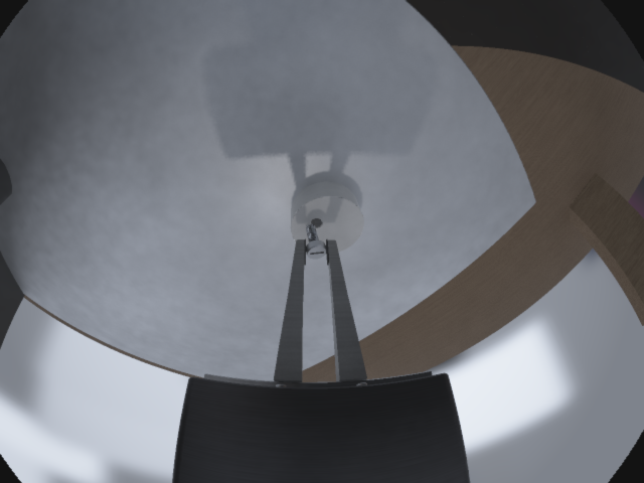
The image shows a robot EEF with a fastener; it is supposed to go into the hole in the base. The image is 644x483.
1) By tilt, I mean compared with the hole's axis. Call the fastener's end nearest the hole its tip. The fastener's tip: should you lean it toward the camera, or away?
away
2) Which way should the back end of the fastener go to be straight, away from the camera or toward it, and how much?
Toward the camera, 5 degrees.
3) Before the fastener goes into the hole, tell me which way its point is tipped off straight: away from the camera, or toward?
Toward
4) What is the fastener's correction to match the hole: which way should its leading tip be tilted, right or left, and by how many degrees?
Right, 6 degrees
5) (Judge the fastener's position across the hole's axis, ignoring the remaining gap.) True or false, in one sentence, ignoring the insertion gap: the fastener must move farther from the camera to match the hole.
False, it must not move farther from the camera.
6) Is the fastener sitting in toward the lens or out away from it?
out
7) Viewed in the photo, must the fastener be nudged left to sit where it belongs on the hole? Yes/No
No
